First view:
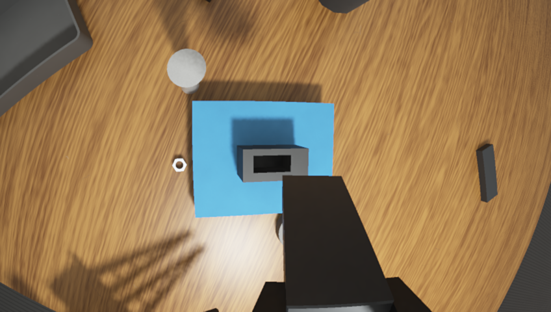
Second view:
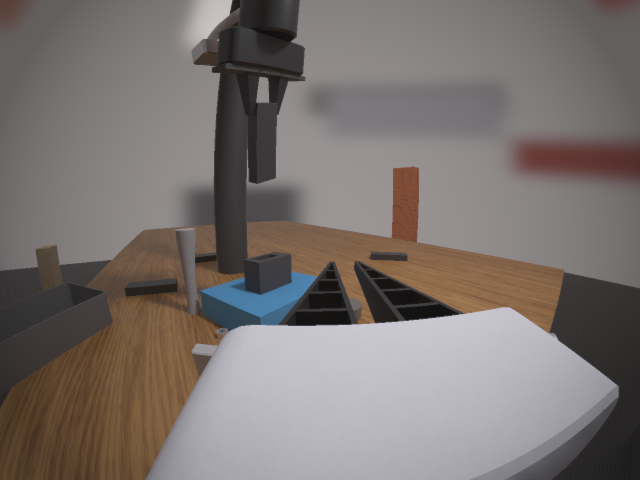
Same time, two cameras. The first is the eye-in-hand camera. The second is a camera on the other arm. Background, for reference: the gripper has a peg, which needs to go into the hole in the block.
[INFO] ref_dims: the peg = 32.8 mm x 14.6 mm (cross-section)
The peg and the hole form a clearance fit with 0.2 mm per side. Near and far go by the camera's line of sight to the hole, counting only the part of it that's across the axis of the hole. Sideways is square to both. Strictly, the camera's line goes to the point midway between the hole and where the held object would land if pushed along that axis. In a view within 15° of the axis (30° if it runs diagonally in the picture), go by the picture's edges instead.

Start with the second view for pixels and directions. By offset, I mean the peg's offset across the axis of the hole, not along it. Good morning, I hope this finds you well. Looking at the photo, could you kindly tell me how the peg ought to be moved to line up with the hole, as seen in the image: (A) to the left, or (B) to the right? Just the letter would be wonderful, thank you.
B
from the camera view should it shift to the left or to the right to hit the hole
to the right
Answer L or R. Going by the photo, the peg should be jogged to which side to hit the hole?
R
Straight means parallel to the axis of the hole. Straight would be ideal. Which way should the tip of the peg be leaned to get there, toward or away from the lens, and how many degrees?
Toward the lens, 20°
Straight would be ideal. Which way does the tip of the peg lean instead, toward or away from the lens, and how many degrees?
Away from the lens, 20°
